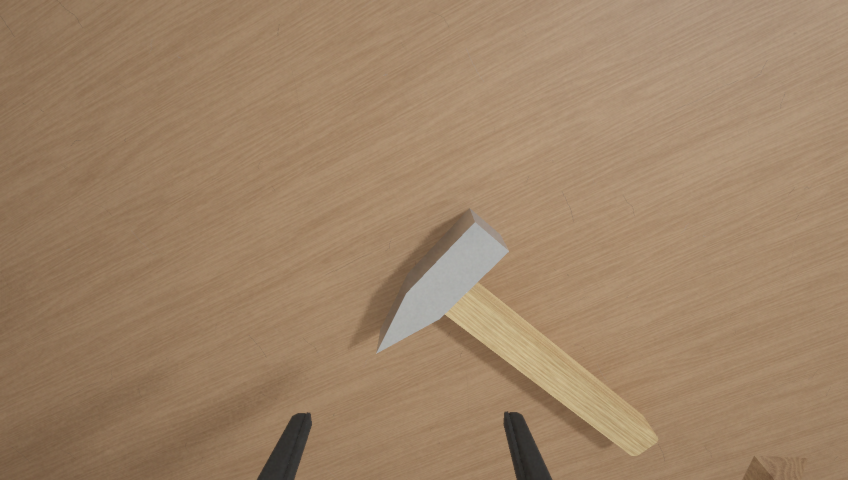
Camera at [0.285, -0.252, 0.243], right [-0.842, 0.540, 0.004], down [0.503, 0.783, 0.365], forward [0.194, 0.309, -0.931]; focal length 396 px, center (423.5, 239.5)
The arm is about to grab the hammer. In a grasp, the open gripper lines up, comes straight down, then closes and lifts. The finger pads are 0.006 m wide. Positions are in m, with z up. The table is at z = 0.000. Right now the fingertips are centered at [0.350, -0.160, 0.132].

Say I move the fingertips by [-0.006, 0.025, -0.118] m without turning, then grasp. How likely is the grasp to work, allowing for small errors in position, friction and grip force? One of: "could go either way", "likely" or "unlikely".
could go either way
